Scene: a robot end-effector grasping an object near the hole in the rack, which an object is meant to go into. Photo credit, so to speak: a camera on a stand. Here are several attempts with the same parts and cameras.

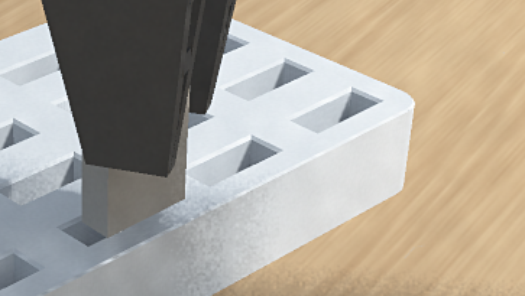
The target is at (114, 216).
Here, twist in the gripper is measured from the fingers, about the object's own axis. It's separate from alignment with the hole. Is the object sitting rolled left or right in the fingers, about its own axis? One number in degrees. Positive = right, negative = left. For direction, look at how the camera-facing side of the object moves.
-30
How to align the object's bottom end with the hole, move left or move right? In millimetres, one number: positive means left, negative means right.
3
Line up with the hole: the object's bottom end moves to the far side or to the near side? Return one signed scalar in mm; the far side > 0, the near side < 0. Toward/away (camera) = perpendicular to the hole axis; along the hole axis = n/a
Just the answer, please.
4
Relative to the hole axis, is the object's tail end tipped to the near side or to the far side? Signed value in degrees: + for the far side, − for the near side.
-2
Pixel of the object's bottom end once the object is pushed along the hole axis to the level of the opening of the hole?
(133, 227)

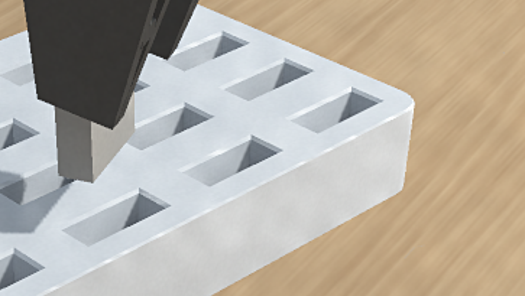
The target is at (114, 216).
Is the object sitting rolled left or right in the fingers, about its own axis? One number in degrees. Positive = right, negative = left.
1
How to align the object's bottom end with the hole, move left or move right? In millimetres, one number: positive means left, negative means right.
-3
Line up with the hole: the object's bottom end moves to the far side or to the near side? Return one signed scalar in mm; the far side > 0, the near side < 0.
-3
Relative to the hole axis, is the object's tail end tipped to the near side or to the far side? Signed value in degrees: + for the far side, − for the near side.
-2
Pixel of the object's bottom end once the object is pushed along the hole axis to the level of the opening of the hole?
(97, 206)

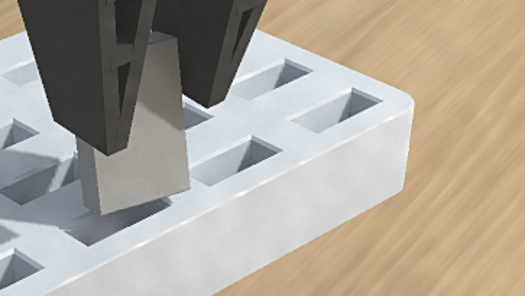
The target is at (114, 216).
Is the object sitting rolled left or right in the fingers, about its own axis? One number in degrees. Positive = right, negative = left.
-12
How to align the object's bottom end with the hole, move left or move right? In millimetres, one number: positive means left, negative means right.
4
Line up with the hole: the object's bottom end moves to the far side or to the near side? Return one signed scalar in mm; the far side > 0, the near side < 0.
-3
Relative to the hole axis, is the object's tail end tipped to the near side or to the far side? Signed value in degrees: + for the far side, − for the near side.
12
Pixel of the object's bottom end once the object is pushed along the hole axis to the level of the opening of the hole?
(137, 209)

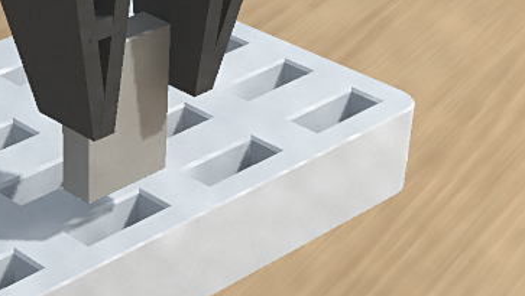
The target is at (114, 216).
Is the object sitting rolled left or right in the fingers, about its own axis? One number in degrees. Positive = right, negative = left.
0
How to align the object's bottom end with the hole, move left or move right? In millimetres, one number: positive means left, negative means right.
0
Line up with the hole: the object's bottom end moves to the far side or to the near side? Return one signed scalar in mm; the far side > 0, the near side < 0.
0
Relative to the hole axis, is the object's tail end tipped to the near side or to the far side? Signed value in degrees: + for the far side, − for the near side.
0
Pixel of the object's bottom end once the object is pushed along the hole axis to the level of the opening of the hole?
(114, 216)

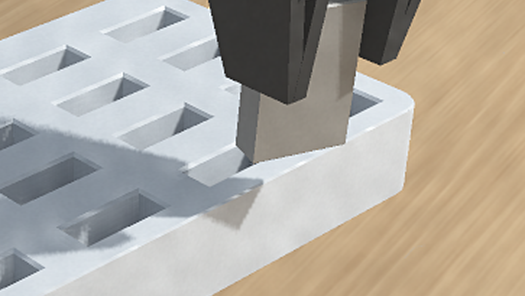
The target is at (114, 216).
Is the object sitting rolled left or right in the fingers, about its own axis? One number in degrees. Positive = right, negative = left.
-19
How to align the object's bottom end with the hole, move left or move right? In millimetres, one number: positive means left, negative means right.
30
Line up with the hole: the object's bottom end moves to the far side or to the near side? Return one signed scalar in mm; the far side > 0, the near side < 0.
-8
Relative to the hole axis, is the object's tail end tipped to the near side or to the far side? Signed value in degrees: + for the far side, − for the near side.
-2
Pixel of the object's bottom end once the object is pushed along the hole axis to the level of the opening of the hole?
(285, 200)

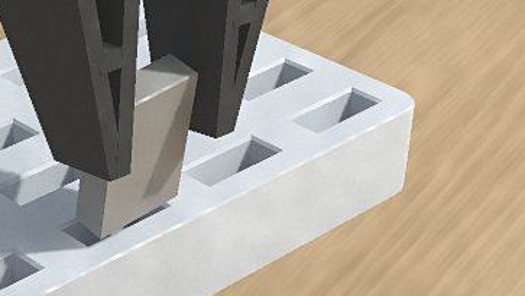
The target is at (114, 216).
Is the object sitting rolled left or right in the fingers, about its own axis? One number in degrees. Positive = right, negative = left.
1
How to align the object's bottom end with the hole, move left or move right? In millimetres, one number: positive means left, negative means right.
2
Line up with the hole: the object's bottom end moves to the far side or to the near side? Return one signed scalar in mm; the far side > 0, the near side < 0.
2
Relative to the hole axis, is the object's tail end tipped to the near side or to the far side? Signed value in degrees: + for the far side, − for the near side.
-11
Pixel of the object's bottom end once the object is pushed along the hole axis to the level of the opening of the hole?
(126, 221)
